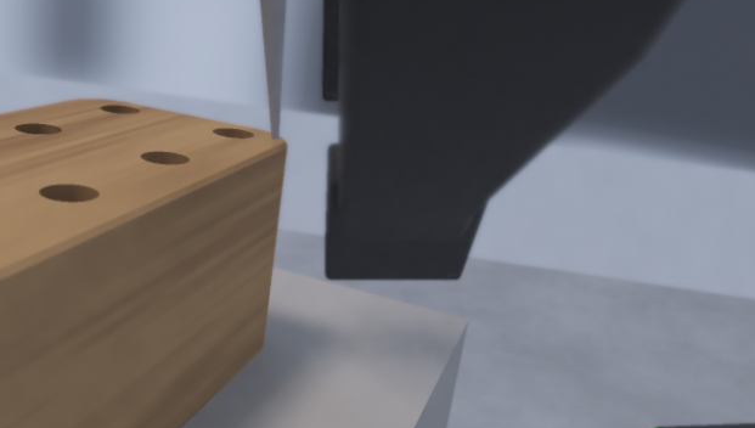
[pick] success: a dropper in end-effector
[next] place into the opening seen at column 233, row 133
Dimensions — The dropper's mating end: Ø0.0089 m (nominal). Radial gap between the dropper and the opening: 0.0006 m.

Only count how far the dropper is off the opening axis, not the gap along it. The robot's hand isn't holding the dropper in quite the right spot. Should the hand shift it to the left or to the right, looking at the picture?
It should shift it to the left.

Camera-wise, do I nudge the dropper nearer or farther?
farther

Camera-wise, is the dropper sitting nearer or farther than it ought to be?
nearer

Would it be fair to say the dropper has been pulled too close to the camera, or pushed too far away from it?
pulled

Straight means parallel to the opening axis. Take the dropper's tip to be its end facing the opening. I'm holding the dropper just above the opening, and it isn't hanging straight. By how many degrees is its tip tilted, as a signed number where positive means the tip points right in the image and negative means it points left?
7°
